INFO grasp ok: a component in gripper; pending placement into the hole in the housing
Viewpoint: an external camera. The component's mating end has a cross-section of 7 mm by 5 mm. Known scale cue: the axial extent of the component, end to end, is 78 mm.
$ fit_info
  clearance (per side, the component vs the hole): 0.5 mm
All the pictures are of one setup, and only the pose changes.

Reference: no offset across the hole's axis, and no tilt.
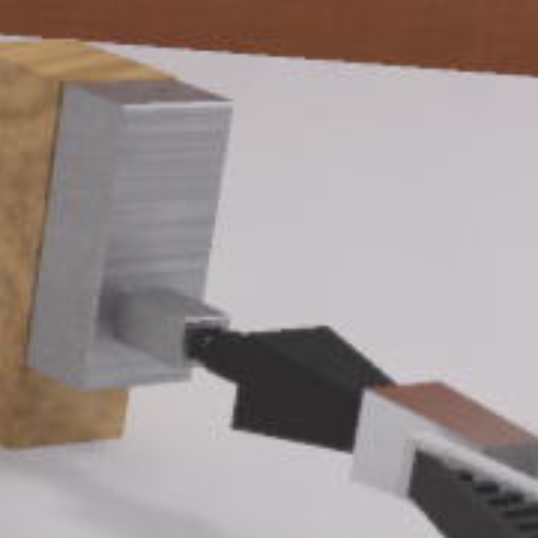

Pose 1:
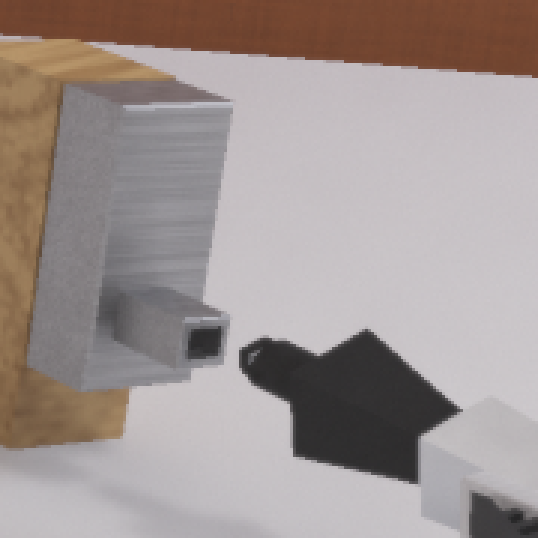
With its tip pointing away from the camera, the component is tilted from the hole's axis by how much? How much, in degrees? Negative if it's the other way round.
-6
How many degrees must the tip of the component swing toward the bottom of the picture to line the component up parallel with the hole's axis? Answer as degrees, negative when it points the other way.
2
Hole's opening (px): (204, 342)
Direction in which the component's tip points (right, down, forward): [-0.62, -0.40, 0.67]

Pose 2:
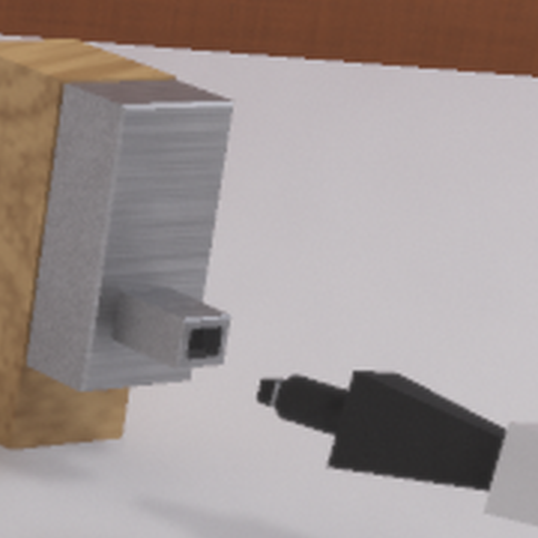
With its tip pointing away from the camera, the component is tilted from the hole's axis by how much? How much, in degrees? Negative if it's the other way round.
-19
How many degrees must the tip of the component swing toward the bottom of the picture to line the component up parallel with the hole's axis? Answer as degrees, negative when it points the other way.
-7
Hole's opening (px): (204, 342)
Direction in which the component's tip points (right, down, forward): [-0.80, -0.30, 0.51]

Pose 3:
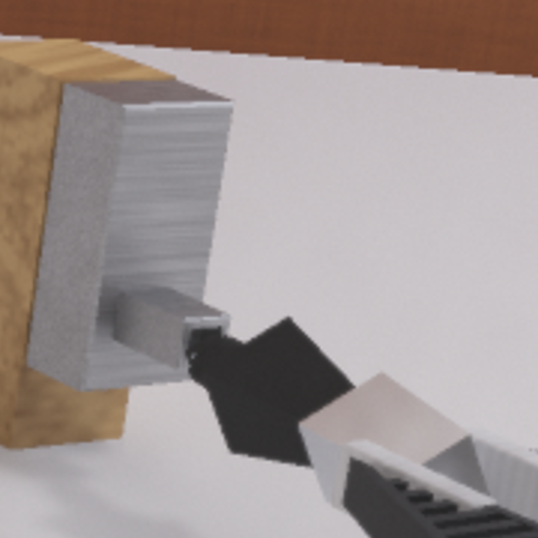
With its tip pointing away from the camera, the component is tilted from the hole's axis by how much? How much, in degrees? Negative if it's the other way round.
9
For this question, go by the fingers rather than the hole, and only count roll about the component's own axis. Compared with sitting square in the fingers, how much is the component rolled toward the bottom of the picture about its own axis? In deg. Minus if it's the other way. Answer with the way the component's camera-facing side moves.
30
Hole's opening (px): (204, 342)
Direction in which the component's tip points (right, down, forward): [-0.43, -0.35, 0.84]

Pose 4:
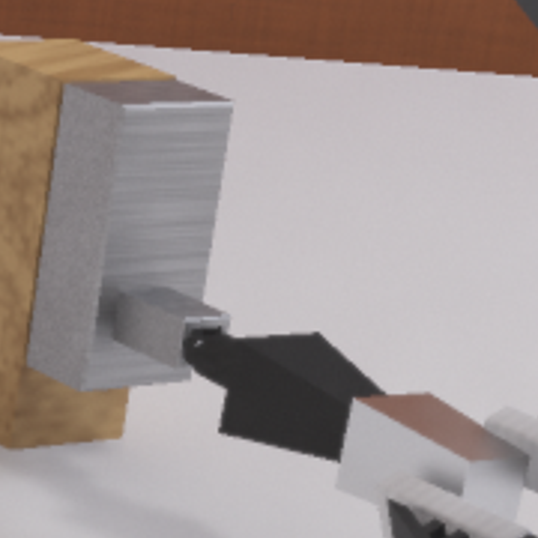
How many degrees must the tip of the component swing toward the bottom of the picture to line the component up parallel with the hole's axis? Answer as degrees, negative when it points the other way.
1
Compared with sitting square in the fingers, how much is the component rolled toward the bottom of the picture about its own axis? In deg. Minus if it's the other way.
-23
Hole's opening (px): (204, 342)
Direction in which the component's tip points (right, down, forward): [-0.55, -0.37, 0.75]

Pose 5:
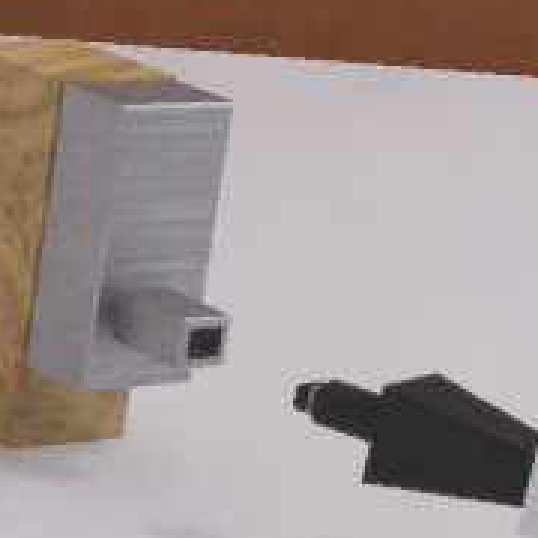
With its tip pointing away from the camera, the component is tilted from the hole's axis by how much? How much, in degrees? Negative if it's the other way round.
-16
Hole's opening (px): (204, 342)
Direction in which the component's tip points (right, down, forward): [-0.77, -0.33, 0.56]

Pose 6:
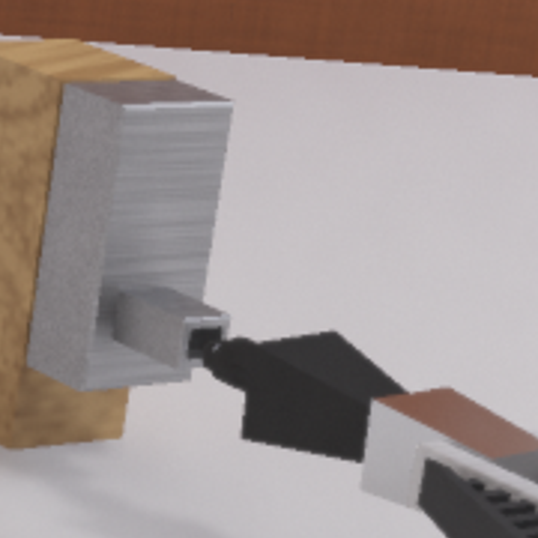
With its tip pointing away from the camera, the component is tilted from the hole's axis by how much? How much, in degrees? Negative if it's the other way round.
0
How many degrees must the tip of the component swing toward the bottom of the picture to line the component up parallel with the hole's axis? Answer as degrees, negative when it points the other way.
0
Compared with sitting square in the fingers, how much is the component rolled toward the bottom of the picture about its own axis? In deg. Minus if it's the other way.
3
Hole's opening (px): (204, 342)
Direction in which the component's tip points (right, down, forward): [-0.56, -0.35, 0.75]

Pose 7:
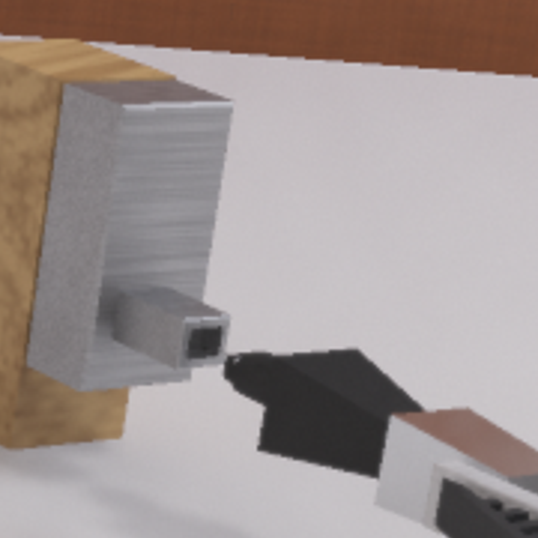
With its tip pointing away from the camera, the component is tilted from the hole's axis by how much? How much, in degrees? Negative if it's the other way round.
1
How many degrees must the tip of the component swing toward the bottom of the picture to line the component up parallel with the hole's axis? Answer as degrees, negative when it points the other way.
1
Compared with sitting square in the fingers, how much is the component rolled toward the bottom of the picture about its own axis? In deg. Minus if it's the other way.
0
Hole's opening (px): (204, 342)
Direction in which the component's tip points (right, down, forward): [-0.54, -0.36, 0.76]
